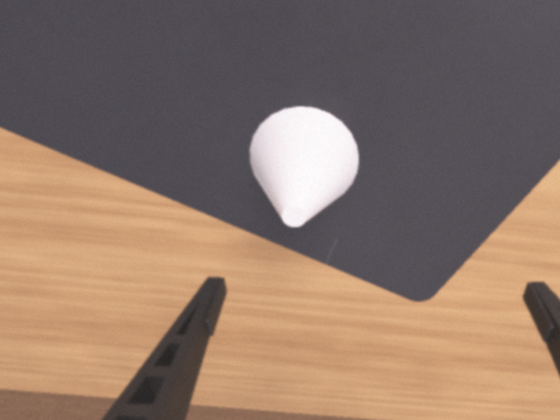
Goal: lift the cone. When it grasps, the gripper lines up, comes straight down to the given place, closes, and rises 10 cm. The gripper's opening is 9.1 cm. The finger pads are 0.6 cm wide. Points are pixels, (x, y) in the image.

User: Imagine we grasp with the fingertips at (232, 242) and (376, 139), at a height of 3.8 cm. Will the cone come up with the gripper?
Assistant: Yes
